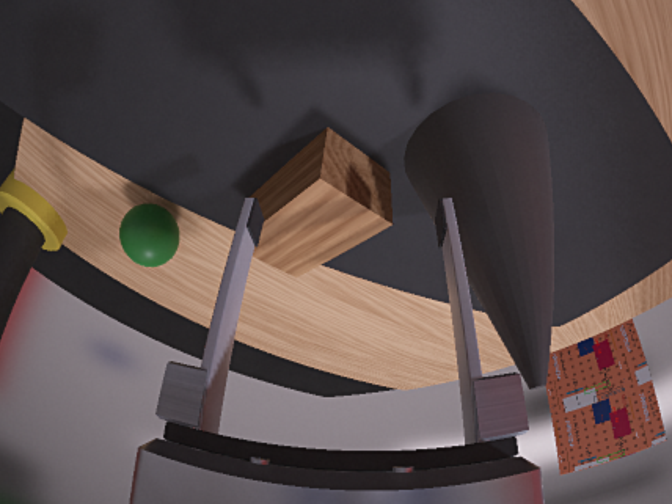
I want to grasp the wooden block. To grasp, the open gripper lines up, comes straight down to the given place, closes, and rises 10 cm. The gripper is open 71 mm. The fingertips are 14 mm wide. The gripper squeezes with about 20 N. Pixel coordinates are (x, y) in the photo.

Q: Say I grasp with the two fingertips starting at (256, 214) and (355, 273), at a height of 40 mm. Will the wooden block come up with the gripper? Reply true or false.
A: false
